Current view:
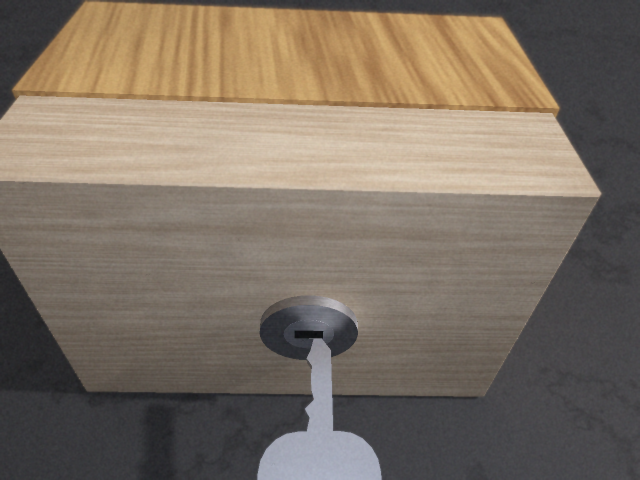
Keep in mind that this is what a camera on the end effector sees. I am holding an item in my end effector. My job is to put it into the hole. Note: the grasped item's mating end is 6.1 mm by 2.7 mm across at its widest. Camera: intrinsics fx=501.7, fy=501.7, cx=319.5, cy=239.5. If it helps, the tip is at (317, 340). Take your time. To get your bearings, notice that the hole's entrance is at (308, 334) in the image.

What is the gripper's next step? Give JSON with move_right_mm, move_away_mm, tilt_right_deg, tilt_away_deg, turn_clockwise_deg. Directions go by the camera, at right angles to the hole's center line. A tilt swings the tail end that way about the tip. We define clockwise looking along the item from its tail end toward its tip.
{"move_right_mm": -2.1, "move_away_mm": -0.5, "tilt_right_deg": -1, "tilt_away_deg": -9, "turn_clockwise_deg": 2}
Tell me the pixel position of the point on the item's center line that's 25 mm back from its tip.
(319, 450)
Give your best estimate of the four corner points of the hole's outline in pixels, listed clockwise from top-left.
(294, 330), (323, 330), (322, 338), (294, 338)
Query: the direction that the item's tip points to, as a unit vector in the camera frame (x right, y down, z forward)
[-0.01, -0.81, 0.58]
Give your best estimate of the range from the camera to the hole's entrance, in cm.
12.3 cm
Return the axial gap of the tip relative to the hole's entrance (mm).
1.4 mm
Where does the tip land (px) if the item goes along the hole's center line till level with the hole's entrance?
(317, 335)
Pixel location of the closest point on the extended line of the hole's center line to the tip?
(308, 339)
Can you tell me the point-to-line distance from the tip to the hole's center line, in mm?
2.2 mm
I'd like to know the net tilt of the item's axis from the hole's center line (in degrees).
9°
